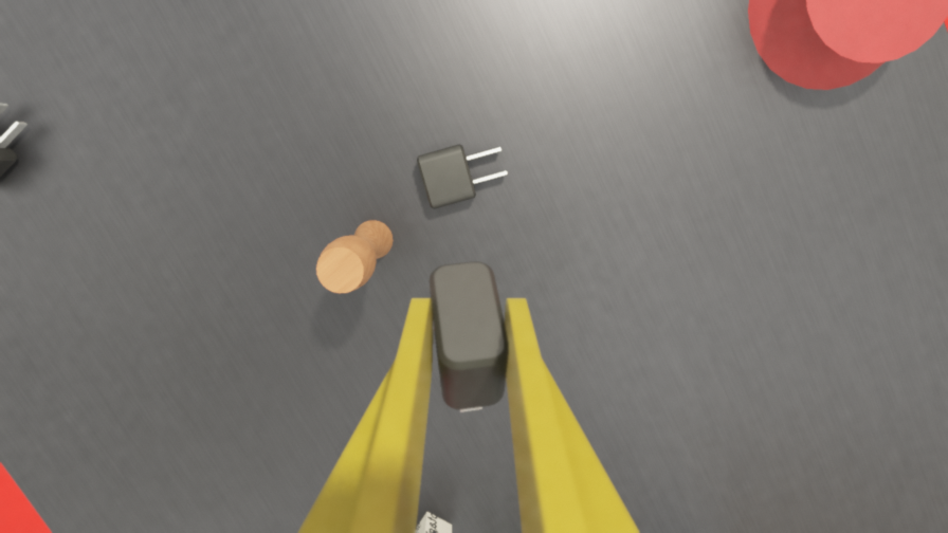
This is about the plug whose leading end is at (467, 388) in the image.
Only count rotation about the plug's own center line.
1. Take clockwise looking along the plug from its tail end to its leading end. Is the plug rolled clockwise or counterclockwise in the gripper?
Counterclockwise
